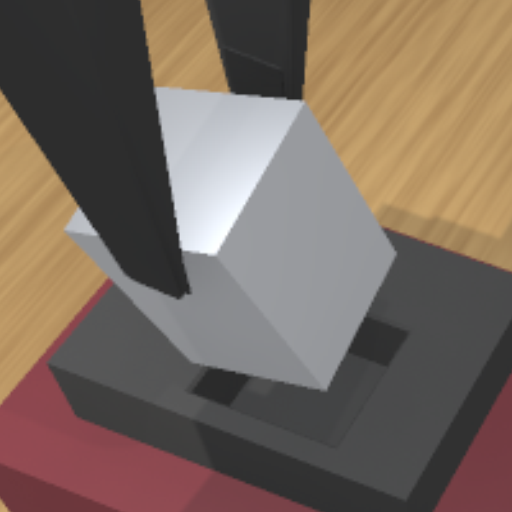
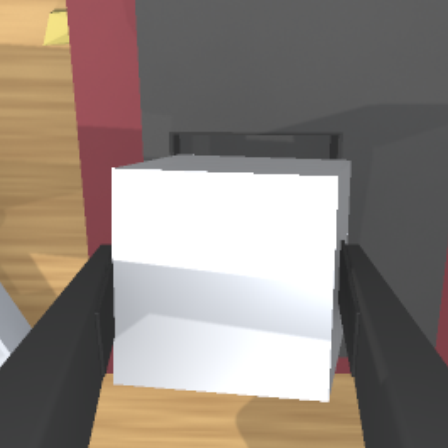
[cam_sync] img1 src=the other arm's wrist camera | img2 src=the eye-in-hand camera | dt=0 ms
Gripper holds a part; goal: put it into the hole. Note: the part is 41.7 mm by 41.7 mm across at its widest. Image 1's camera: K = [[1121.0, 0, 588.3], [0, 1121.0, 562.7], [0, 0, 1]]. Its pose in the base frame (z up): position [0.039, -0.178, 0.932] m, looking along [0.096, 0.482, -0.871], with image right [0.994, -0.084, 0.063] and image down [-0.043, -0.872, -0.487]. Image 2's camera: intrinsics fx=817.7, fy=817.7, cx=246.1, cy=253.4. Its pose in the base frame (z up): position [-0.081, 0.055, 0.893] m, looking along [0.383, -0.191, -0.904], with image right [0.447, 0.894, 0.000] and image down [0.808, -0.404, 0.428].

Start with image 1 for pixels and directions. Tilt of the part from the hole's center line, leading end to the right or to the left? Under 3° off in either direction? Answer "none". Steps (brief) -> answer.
Leading end at (293, 308)
30 mm back along its center line: (231, 227)
If it were straight, that would be at (272, 218)
The difference has a component of 41.7 px to the left
At about 4.47 px/mm, that's 41.7 / 4.47 = 9.3 mm
Its back end leans asin(9.3 / 30) = 18° that way, so its leading end points to the right
Answer: Right

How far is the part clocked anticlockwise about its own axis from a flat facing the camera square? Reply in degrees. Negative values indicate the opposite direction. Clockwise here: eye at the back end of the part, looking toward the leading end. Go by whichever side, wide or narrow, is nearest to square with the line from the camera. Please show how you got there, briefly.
Across its leading end, its midline runs from (256, 376) to (329, 243)
Square to the camera, that would run from (226, 357) to (360, 259)
So it's rolled about 33° anticlockwise
Answer: 33

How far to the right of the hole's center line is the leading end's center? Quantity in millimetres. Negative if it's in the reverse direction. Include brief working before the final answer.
Leading end at (293, 308), hole at (302, 359)
Gap along the axis ≈ 18.6 mm
Pushed straight in, it lands at (305, 355)
Its miss has a component of 3.8 px to the right
Scale that way ≈ 3.83 px/mm
Offset = 3.8 / 3.83 = 1.0 mm
Answer: 1.0
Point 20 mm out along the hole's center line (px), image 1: (289, 307)
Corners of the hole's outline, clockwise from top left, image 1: (271, 280), (409, 329), (335, 445), (189, 389)
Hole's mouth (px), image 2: (255, 213)
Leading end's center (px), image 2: (261, 243)
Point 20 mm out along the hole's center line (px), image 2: (256, 244)
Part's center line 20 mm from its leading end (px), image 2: (247, 257)
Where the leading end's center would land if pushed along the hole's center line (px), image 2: (260, 214)

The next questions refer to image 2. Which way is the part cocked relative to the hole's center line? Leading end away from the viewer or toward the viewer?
Away
